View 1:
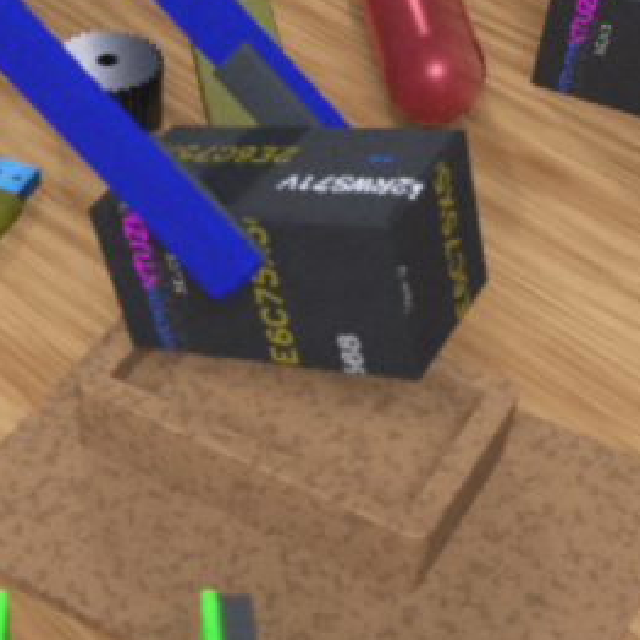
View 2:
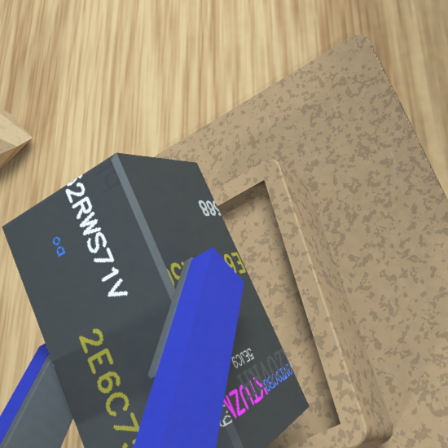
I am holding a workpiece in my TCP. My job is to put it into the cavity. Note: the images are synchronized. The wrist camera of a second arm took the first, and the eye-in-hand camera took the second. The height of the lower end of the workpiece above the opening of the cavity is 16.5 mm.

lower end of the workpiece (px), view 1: [305, 318]
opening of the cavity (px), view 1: [296, 383]
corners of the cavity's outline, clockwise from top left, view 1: [199, 275], [488, 392], [409, 509], [108, 375]
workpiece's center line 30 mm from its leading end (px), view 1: [269, 170]
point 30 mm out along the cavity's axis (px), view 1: [311, 258]
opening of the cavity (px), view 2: [240, 317]
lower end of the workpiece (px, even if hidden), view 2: [199, 307]
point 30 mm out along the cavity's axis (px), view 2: [159, 299]
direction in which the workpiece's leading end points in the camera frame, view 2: [0.31, 0.08, 0.95]
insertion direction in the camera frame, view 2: [0.43, 0.35, 0.83]
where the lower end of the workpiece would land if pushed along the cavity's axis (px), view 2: [240, 316]
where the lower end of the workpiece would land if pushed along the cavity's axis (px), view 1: [297, 384]
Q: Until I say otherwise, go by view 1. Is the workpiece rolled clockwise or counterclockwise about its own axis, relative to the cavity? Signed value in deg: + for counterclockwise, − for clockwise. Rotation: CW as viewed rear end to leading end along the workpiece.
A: 1
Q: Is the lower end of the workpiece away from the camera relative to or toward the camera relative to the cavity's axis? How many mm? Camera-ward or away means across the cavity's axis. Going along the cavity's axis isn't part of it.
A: 0 mm
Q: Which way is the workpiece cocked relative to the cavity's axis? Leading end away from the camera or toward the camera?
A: toward
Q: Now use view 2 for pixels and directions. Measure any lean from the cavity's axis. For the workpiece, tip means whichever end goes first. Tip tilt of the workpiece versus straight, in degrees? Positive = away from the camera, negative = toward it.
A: +11°
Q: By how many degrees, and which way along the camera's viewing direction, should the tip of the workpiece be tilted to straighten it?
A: 11° toward the camera
